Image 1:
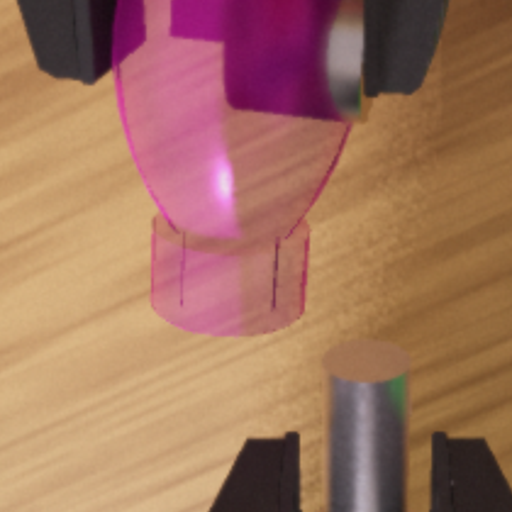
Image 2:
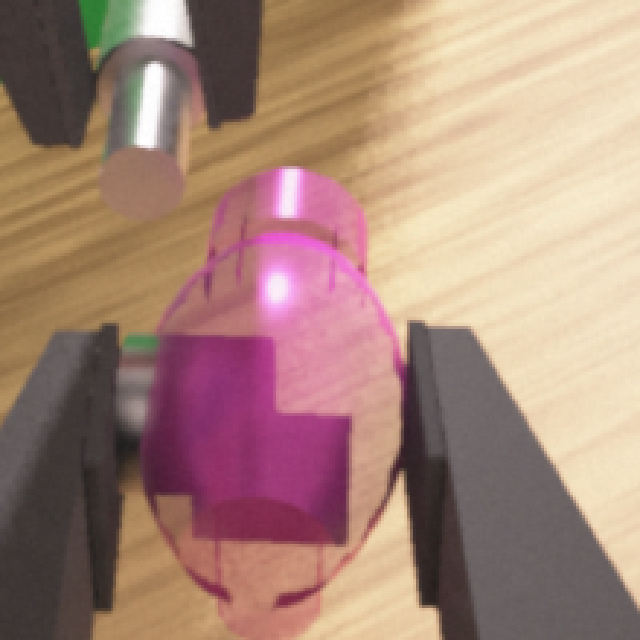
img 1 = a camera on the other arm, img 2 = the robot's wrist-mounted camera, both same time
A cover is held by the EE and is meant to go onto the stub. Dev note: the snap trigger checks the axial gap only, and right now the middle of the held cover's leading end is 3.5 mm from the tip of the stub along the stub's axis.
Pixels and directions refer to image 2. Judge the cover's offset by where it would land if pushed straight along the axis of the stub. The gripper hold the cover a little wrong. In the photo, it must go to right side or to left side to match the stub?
Left side
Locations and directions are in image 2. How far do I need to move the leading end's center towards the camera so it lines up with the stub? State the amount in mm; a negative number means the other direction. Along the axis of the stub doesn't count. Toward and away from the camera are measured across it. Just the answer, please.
3.6
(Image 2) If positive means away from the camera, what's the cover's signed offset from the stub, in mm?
+3.6 mm
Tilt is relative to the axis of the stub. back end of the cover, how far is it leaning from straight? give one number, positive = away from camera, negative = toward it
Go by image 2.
+2°
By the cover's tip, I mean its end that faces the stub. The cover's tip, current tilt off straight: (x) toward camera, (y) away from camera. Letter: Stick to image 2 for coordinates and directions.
x
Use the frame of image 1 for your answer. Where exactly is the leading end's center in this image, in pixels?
(228, 303)
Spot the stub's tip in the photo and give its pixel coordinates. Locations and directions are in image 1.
(366, 360)
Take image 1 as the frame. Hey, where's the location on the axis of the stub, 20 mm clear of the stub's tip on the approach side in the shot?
(367, 192)
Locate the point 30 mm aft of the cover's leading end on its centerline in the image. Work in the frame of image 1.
(239, 46)
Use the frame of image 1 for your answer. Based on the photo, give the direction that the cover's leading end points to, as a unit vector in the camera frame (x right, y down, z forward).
[-0.08, 0.92, 0.39]
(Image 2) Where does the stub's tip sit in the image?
(141, 183)
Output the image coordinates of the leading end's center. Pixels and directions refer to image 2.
(289, 233)
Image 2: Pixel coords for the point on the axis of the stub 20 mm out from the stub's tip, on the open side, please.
(129, 283)
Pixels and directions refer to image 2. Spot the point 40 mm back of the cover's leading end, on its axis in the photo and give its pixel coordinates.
(264, 483)
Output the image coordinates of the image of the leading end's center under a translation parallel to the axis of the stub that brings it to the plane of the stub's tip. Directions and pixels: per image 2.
(289, 216)
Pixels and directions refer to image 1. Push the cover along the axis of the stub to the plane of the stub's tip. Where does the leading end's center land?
(229, 331)
